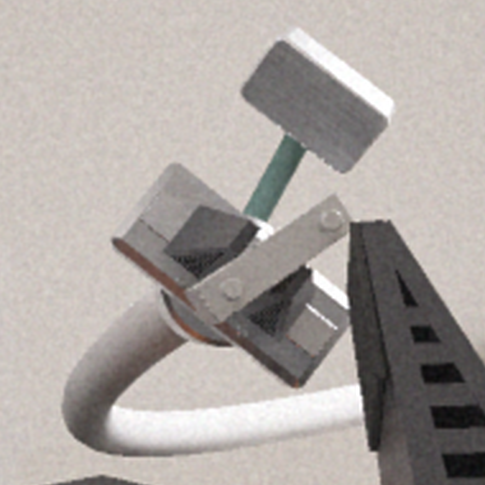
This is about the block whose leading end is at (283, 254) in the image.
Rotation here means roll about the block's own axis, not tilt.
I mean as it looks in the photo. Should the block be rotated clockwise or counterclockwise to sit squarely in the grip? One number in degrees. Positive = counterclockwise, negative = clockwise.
17.2
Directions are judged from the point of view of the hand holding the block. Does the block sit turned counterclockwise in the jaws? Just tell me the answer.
Yes
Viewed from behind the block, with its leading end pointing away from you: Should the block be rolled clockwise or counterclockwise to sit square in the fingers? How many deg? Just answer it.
17.2 degrees clockwise
